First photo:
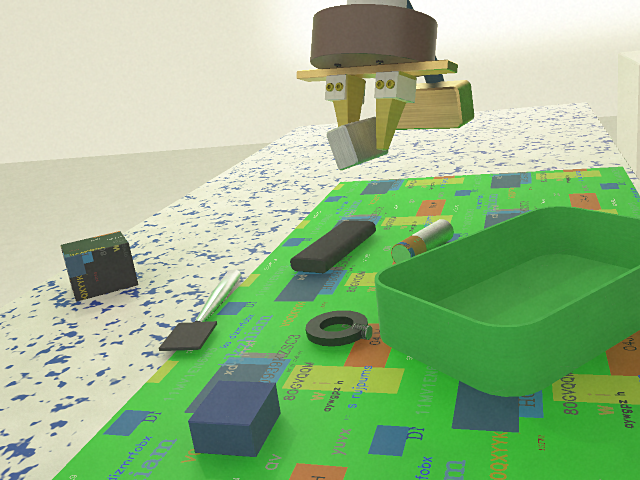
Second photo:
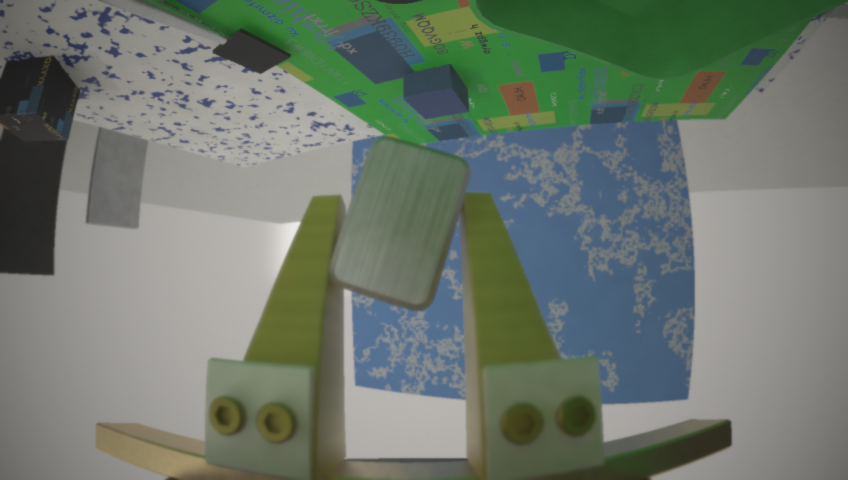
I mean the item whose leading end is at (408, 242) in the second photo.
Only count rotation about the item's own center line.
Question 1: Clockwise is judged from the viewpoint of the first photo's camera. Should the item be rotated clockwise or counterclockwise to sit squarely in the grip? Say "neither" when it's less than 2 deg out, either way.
clockwise
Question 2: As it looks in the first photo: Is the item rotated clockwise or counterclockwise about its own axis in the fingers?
counterclockwise
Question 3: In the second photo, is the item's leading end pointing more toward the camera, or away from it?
away
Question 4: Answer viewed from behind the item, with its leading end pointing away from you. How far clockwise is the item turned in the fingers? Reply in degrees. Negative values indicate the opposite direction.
18
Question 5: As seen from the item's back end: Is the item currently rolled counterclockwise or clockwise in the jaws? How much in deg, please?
clockwise, 18 deg
